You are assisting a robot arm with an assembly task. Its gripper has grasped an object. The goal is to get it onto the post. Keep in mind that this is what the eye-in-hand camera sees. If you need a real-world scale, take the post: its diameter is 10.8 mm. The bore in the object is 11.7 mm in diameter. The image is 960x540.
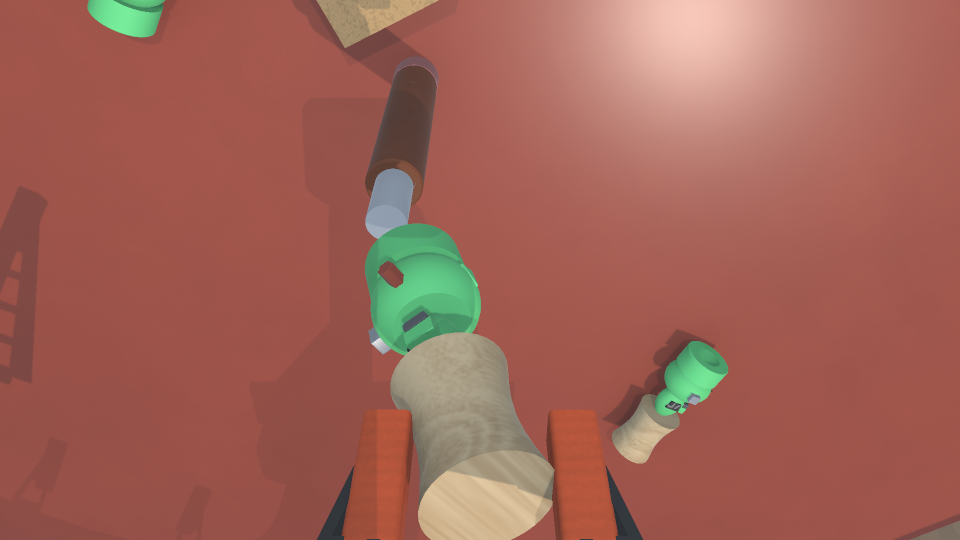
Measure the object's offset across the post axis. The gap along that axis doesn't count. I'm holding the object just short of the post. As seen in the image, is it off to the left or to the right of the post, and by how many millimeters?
To the right, 7.9 mm
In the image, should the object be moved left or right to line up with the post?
Left
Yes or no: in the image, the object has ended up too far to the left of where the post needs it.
No
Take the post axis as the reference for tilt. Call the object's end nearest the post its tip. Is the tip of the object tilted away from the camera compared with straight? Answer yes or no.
yes
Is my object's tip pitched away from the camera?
Yes.
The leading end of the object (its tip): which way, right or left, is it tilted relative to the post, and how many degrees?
Left, 13.9°
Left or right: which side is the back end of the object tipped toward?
Right
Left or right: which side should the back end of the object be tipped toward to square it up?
Left
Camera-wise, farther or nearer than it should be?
Nearer
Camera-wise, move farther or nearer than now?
Farther
